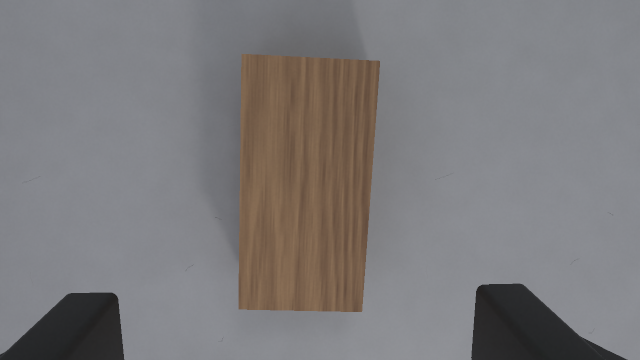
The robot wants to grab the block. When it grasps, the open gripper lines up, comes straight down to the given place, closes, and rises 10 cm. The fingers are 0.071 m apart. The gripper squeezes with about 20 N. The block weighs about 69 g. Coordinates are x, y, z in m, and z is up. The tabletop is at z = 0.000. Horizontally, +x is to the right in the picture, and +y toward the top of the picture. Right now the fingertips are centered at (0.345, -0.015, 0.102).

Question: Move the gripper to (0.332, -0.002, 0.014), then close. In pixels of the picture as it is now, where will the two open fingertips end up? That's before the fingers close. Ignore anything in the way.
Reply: (167, 178) and (355, 176)

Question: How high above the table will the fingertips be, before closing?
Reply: 0.014 m

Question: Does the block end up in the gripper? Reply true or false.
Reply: false

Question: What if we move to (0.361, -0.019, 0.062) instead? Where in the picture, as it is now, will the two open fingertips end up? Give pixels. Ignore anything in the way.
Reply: (230, 268) and (473, 263)

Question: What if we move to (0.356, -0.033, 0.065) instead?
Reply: (215, 318) and (460, 312)

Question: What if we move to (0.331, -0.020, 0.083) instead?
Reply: (89, 312) and (384, 305)

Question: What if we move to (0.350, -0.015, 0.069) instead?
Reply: (183, 267) and (444, 262)
